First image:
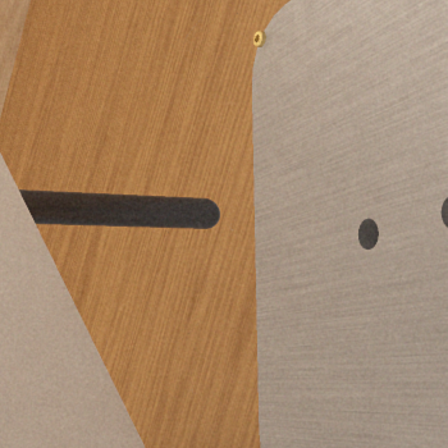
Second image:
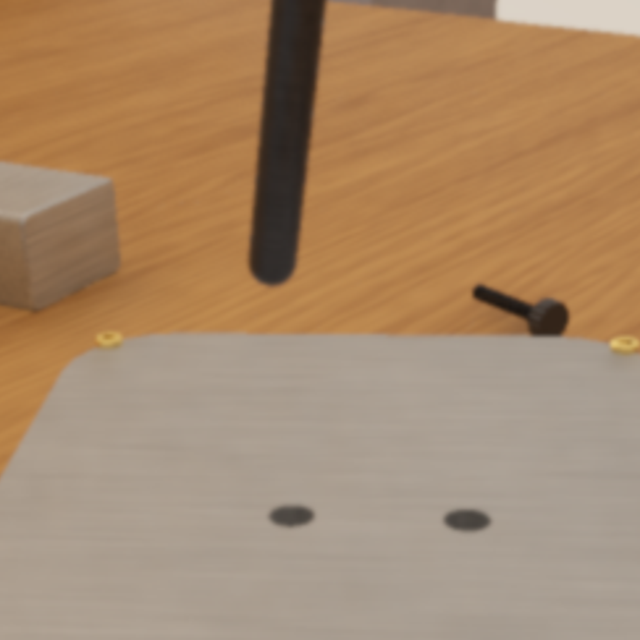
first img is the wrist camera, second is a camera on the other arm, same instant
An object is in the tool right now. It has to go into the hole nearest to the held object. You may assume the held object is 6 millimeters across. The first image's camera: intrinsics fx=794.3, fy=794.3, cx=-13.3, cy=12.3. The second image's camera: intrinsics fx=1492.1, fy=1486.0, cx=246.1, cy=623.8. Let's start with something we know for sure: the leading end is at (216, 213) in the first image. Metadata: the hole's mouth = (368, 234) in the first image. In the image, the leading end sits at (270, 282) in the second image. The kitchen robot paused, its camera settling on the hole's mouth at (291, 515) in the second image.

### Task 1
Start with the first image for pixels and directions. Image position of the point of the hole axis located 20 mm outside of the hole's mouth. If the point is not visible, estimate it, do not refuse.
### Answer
(280, 216)
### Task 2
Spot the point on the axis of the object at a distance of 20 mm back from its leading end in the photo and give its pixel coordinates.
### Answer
(130, 210)
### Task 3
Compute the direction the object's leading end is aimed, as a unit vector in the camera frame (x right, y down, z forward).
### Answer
[0.93, 0.12, 0.36]
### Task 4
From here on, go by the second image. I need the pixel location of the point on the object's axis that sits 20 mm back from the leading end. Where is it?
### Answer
(286, 126)
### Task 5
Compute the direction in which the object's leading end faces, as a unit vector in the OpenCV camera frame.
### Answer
[-0.08, 0.72, 0.69]
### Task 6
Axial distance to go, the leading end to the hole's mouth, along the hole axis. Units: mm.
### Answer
33.0 mm
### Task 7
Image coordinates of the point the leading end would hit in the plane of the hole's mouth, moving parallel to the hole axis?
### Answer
(277, 521)
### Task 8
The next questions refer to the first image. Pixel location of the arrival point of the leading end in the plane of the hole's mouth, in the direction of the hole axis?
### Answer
(363, 243)
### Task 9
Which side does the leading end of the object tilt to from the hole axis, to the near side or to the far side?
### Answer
far side
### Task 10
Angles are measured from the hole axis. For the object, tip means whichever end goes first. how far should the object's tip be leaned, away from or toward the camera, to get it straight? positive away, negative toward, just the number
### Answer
-10.7°
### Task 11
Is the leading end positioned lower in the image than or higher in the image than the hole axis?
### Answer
lower
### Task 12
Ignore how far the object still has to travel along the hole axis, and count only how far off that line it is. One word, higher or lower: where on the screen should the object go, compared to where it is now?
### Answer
higher
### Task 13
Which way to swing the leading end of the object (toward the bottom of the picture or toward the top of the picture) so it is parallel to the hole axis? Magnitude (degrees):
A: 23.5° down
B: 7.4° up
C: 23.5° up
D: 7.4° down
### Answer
D
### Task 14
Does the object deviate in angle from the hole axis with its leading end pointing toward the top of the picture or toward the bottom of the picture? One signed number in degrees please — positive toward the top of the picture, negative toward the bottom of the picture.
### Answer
7.4
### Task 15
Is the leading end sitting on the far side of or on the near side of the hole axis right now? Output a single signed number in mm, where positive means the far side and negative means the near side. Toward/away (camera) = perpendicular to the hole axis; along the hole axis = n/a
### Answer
1.2
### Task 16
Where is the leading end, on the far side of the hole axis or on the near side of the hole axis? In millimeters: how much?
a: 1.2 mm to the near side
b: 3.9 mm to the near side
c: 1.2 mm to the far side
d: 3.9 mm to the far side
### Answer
c
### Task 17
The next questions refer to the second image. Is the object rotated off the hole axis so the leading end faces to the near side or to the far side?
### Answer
far side
